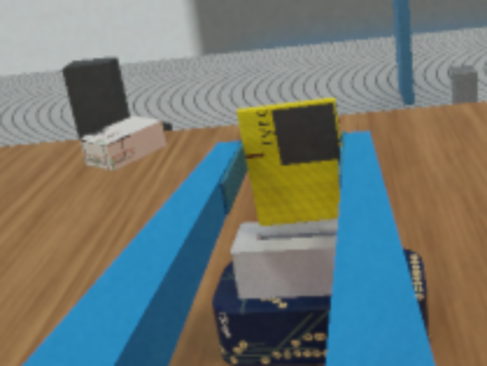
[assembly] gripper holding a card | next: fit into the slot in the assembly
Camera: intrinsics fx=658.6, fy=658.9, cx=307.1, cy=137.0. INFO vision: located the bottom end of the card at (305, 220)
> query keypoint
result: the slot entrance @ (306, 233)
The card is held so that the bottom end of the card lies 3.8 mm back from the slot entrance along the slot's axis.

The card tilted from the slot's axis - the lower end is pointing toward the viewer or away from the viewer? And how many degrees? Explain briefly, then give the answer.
If it were straight, the card would be seen about 63° from end-on
It's seen about 61° from end-on
Its rear end leans 63 - 61 = 2° toward the viewer, so its lower end points away from the viewer
Answer: 2° away

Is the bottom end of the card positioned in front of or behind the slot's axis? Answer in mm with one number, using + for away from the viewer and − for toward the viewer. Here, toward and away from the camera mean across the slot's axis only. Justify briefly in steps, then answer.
Lower end at (305, 220), slot at (306, 233)
Gap along the axis ≈ 3.8 mm
Pushed straight in, it lands at (307, 233)
Its miss has a component of 0.1 px toward the viewer
Scale that way ≈ 1.86 px/mm
Offset = 0.1 / 1.86 = 0.1 mm
Answer: -0.1

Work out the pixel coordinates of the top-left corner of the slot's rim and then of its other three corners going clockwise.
(260, 233), (354, 228), (353, 233), (259, 238)

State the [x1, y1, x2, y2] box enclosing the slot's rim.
[259, 228, 354, 238]

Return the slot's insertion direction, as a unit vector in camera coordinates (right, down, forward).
[0.11, 0.93, 0.35]

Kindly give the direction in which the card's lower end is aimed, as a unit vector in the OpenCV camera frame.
[0.15, 0.92, 0.37]

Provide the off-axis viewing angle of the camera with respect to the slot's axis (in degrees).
61

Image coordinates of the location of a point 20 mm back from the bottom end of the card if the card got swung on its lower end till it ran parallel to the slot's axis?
(296, 148)

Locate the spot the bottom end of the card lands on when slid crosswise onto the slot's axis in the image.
(304, 220)

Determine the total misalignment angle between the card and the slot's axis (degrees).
3
